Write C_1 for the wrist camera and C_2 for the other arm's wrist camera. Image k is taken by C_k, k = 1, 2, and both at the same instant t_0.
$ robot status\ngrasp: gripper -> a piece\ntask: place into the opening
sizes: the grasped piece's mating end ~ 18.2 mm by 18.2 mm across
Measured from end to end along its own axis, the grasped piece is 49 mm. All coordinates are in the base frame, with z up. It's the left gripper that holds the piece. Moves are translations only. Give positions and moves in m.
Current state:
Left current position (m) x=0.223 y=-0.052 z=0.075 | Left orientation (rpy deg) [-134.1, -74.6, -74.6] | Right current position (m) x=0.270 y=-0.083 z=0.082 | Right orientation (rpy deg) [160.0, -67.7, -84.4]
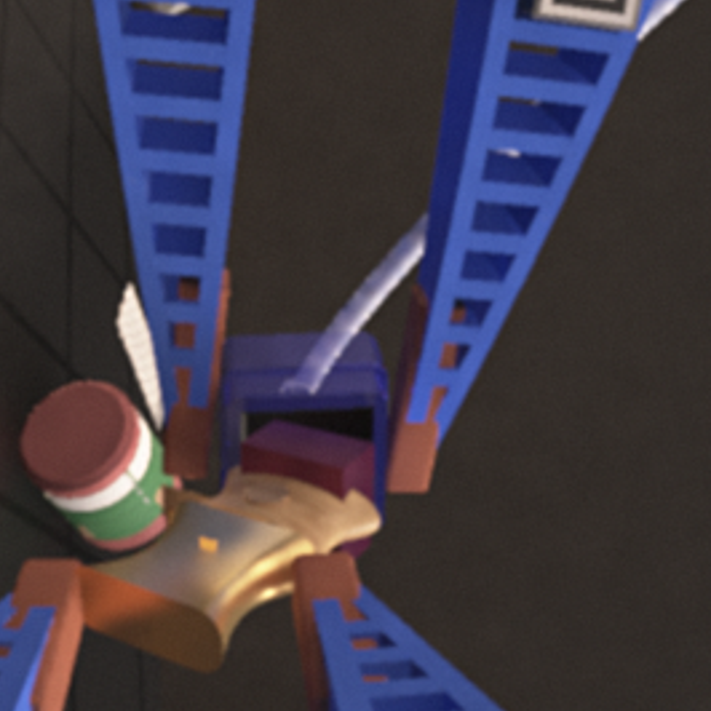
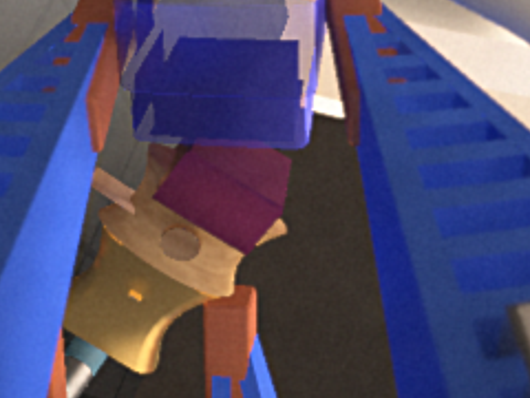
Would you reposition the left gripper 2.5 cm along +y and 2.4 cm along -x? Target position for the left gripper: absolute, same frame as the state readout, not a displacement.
x=0.199 y=-0.027 z=0.075
